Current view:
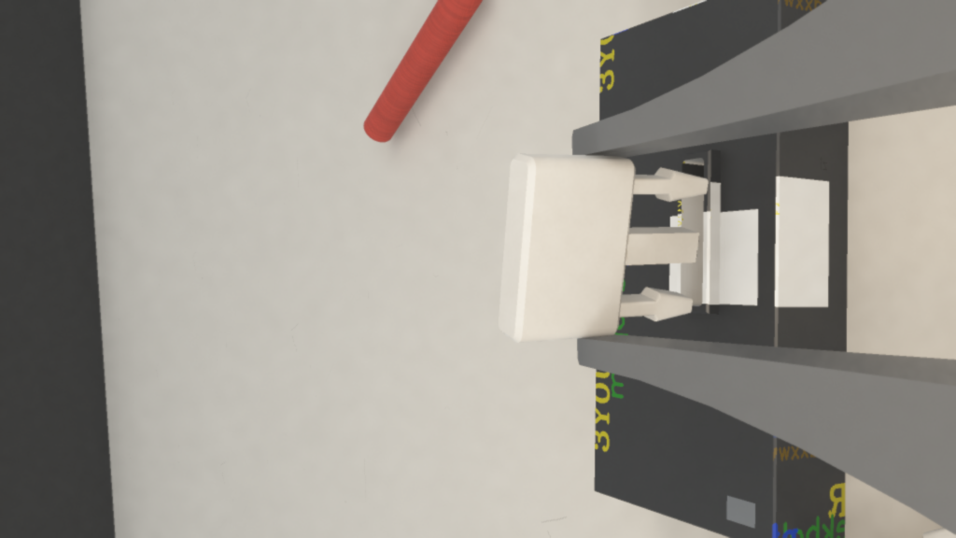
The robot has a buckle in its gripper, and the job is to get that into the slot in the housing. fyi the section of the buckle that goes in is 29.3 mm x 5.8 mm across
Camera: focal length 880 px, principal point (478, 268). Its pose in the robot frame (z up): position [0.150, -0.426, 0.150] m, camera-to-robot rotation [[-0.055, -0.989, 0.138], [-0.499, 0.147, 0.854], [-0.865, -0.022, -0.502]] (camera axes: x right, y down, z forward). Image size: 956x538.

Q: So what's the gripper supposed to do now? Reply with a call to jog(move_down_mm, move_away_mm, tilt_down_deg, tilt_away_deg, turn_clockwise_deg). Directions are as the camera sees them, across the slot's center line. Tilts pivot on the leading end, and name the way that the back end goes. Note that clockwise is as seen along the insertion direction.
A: jog(-2.4, 5.2, -4, -6, -14)

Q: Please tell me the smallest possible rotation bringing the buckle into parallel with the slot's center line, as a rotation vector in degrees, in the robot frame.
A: [6, 2, 0]

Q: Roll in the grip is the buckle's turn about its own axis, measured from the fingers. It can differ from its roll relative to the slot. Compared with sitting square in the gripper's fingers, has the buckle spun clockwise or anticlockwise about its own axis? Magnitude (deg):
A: Clockwise, 14 degrees

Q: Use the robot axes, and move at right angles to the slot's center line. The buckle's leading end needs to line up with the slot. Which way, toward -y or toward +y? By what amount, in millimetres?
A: +y, 5 mm

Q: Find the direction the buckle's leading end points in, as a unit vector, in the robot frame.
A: [0.04, -0.11, -0.99]

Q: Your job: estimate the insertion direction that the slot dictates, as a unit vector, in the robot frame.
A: [0.00, 0.00, -1.00]

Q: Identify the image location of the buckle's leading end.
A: (690, 244)

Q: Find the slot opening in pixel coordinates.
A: (692, 232)

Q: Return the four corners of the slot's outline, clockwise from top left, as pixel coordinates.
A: (682, 160), (704, 157), (702, 306), (680, 305)

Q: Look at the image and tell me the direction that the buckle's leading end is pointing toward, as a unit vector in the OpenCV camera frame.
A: [0.91, -0.03, 0.41]

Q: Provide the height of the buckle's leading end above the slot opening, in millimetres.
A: 5 mm

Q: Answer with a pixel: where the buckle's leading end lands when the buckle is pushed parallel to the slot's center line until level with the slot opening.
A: (709, 245)

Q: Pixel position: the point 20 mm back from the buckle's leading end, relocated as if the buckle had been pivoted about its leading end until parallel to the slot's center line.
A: (609, 240)
